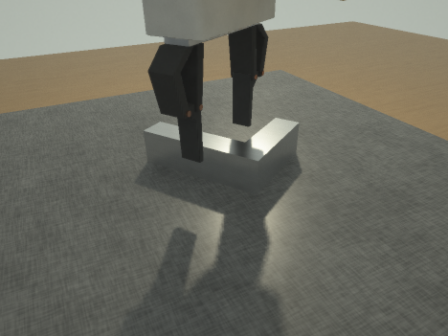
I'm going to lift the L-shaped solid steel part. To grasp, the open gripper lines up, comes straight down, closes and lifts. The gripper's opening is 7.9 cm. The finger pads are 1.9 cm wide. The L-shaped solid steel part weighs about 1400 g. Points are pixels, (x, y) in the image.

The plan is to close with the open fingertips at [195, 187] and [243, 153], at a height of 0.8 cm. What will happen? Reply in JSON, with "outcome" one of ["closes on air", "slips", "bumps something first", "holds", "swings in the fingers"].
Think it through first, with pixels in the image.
Way in: clear.
The fingers overlap it by 2.7 cm from their tips.
Width at the pads: 2.7 cm
Once gripped, the pads press on it head-on.
Weight: about 1400 g
Center of mass: [228, 152], 1.7 cm horizontally from the middle of where it's gripped
The pads can hold that.
Answer: {"outcome": "holds"}
